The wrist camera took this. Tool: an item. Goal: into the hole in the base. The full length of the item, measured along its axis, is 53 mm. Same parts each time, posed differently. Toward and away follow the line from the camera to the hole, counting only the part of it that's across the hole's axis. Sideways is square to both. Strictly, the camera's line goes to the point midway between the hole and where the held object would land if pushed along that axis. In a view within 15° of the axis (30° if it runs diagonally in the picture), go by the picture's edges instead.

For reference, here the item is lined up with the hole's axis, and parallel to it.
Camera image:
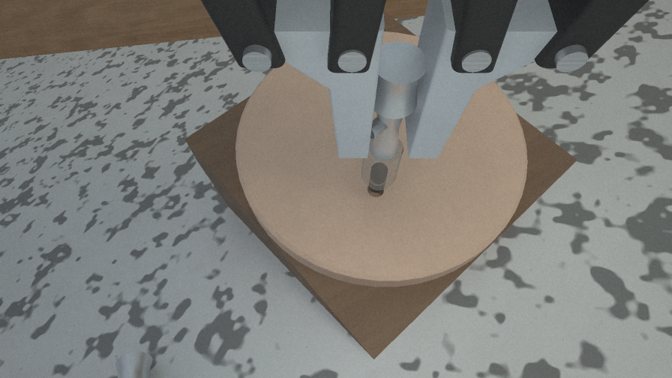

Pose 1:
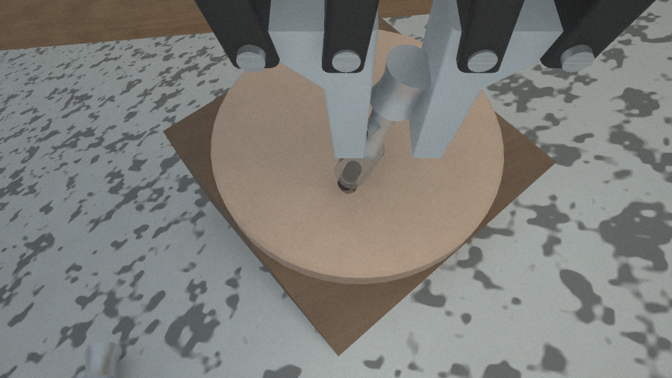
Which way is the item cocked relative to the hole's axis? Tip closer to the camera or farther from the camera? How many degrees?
0 deg

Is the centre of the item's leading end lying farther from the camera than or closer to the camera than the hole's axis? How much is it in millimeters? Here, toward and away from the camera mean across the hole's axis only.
closer, 0.3 mm

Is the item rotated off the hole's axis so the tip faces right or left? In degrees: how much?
left, 13 deg

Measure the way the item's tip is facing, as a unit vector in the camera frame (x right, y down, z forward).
[-0.22, 0.41, 0.88]

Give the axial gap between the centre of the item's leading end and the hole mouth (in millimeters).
1.8 mm

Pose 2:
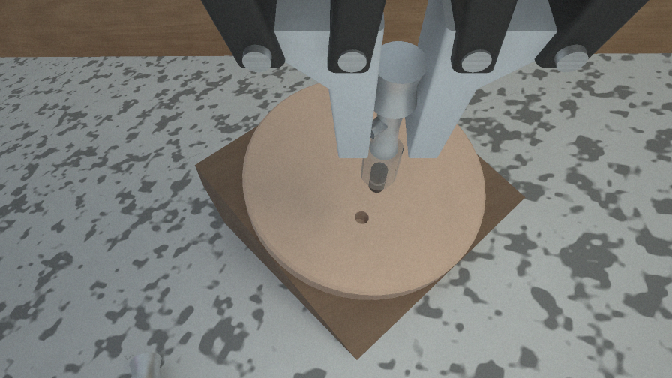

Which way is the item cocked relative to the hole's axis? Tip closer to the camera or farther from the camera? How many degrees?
farther, 3 deg

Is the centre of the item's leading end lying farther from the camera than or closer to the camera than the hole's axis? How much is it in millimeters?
closer, 2.3 mm

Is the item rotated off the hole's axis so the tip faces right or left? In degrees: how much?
right, 5 deg

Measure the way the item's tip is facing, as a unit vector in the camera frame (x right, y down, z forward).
[0.00, 0.44, 0.90]

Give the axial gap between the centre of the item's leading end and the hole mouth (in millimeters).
29.9 mm

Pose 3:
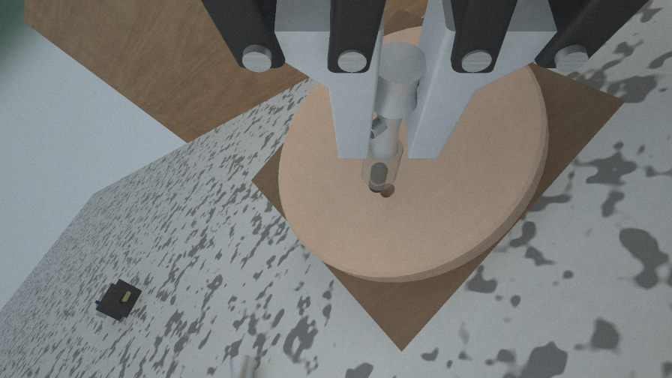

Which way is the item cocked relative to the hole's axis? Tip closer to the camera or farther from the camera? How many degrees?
farther, 19 deg

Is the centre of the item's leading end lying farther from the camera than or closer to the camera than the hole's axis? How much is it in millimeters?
closer, 2.1 mm

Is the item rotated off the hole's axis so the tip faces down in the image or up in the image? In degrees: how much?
down, 22 deg

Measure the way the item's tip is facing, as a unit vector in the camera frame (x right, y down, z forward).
[0.00, 0.44, 0.90]

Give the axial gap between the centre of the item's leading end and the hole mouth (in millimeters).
9.0 mm

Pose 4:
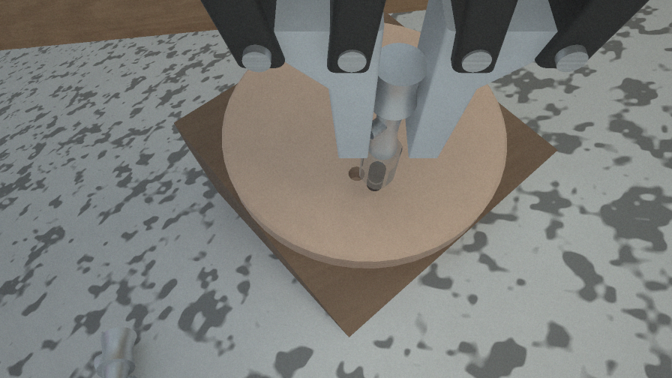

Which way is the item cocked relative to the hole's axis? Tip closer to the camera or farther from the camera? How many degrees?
farther, 1 deg

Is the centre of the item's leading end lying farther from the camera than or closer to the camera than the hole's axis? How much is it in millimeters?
closer, 4.4 mm

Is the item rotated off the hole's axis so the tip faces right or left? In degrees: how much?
left, 1 deg

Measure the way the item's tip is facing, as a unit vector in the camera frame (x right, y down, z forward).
[-0.01, 0.42, 0.91]

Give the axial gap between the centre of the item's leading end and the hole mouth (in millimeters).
2.7 mm

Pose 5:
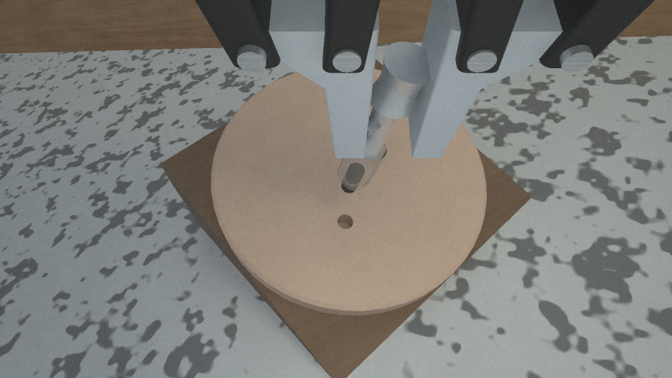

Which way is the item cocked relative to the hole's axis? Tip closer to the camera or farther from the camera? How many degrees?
closer, 2 deg

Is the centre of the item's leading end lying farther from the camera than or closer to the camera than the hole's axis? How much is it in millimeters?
farther, 5.6 mm

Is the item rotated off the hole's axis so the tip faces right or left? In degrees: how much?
left, 7 deg

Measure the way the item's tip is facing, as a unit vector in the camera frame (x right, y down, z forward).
[-0.19, 0.44, 0.88]

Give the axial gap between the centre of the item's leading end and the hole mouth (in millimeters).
13.6 mm

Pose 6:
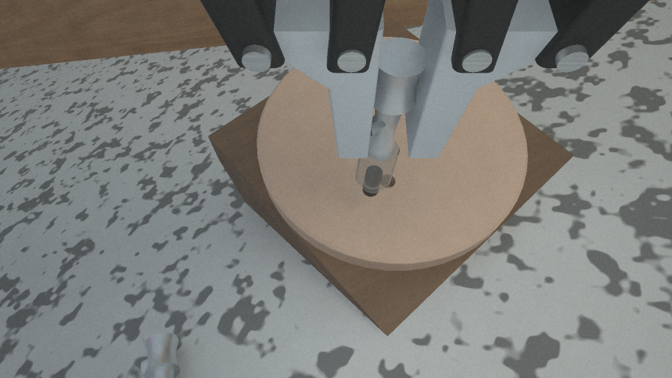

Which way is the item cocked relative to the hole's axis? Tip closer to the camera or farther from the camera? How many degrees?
closer, 2 deg

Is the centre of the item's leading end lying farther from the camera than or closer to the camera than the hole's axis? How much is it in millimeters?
closer, 10.0 mm

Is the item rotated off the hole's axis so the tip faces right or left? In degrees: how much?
left, 2 deg

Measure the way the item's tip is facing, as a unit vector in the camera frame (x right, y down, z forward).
[-0.04, 0.48, 0.87]

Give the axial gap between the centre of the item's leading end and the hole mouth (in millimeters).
10.3 mm

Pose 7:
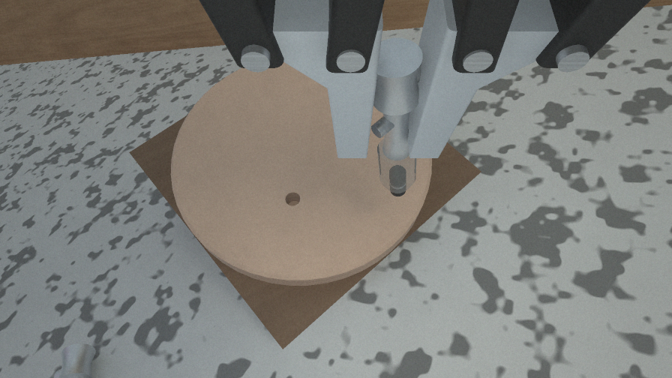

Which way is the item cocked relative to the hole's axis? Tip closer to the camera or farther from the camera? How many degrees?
closer, 3 deg

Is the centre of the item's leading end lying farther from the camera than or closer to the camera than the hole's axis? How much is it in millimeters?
closer, 4.6 mm

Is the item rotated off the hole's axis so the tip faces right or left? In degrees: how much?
right, 8 deg

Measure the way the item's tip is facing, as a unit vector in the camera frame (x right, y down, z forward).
[0.14, 0.48, 0.87]

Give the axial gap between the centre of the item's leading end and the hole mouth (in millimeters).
18.5 mm
